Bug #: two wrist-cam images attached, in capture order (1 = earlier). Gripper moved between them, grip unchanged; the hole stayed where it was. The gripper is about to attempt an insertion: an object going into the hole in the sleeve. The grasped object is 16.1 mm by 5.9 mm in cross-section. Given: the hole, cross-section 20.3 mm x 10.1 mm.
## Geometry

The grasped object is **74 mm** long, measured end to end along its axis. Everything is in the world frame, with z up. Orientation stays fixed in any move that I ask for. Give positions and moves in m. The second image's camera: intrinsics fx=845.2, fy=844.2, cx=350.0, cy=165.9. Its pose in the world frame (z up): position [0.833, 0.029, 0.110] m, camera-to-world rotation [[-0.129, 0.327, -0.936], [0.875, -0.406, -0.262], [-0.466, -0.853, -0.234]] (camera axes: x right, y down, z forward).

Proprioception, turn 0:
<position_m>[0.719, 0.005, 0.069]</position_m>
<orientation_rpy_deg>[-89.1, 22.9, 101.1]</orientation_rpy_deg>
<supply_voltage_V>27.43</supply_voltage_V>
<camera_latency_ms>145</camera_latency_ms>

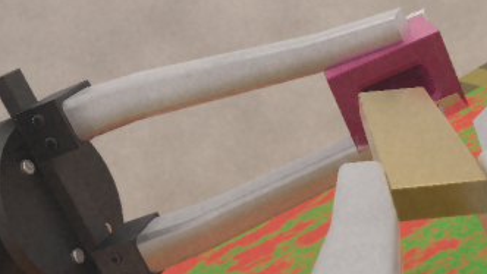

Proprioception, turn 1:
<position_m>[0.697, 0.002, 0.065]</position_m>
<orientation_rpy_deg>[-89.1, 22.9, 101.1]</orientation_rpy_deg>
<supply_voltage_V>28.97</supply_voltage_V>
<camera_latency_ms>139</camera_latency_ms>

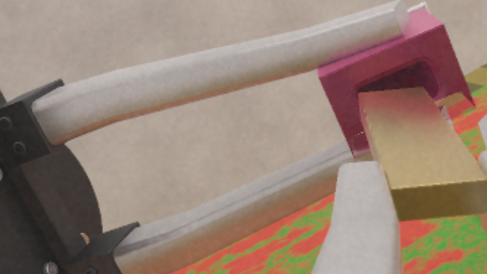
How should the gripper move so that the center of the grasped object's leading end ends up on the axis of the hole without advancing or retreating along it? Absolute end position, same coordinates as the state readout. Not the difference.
[0.697, 0.004, 0.064]
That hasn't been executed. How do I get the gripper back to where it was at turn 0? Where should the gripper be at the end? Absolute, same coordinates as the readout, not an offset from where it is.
[0.719, 0.005, 0.069]
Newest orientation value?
[-89.1, 22.9, 101.1]
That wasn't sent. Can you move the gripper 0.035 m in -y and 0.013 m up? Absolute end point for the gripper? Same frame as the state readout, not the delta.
[0.697, -0.033, 0.078]
